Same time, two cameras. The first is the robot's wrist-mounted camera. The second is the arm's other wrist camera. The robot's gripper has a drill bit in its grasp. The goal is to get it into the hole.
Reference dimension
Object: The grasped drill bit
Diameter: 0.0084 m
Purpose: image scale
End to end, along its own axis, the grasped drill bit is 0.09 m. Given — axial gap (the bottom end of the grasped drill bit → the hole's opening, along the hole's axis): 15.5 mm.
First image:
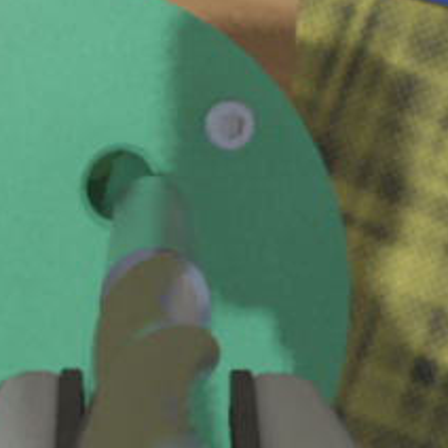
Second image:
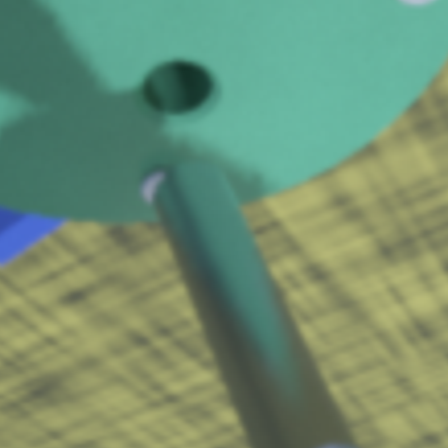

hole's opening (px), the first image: (122, 187)
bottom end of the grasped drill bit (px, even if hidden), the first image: (152, 215)
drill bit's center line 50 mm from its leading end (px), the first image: (155, 342)
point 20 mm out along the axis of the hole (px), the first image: (163, 233)
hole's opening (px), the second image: (177, 93)
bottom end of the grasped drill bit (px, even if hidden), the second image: (188, 188)
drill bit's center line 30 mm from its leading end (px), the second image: (278, 392)
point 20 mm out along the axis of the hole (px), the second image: (184, 216)
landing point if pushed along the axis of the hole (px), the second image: (182, 95)
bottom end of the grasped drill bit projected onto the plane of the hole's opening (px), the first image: (122, 181)

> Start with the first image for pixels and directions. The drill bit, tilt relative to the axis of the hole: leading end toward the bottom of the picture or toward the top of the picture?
down

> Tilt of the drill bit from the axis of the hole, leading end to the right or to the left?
right

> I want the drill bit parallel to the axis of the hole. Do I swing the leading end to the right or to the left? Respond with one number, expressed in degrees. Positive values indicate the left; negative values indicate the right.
13.4

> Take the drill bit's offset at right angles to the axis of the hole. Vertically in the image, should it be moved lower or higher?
Lower

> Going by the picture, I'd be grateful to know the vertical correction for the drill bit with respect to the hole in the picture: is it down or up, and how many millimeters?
Down, 1 mm

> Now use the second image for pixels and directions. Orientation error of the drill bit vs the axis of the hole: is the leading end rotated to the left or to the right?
left

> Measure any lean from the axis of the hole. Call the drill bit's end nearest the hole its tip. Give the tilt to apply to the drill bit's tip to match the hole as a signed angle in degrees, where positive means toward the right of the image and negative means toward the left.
+12.3°
